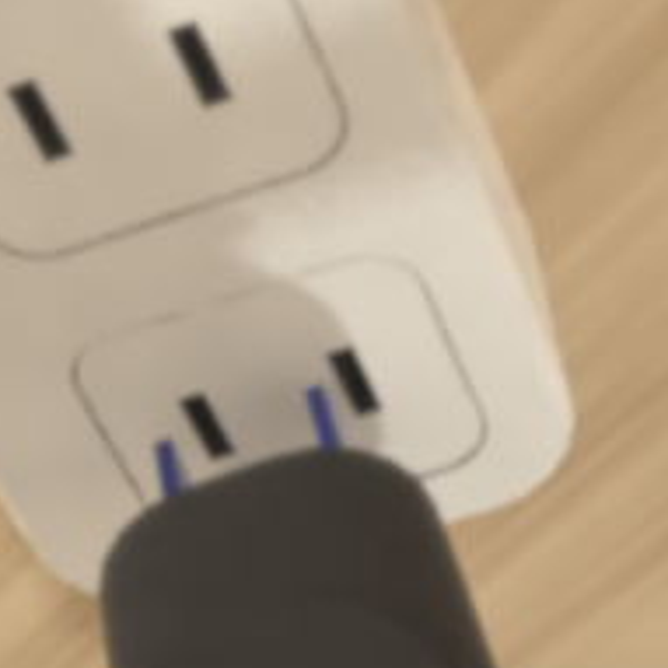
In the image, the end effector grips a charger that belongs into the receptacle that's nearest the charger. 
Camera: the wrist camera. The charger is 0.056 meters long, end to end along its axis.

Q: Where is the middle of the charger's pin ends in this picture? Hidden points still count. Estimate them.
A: (248, 439)
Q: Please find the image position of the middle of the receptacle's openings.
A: (280, 404)
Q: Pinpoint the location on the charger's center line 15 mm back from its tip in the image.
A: (280, 570)
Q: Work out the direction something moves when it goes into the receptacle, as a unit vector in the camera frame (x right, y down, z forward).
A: [0.03, -0.52, 0.86]
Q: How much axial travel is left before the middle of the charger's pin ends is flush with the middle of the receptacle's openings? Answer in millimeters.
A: 2 mm
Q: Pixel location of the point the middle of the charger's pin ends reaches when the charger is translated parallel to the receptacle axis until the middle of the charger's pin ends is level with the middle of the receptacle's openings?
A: (248, 423)
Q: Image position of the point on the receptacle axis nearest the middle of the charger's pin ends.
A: (281, 420)
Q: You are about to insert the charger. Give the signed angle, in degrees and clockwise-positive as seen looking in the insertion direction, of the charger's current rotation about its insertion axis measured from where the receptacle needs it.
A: +4°
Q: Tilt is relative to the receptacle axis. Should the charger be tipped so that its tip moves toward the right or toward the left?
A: Its tip should move toward the right.
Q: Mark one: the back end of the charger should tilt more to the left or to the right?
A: left
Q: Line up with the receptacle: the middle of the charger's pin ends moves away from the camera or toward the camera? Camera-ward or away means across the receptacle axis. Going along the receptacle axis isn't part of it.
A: Toward
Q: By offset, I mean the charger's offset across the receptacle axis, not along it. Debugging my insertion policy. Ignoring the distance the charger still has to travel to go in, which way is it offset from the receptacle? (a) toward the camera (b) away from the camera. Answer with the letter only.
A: b
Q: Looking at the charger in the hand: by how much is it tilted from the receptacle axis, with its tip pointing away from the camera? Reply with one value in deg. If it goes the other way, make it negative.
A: 3
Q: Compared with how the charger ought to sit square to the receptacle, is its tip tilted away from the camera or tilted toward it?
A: Away from the camera
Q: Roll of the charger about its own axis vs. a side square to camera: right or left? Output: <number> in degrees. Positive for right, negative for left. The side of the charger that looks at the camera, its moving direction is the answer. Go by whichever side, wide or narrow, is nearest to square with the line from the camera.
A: -8
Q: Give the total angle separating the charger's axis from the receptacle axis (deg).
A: 8 degrees
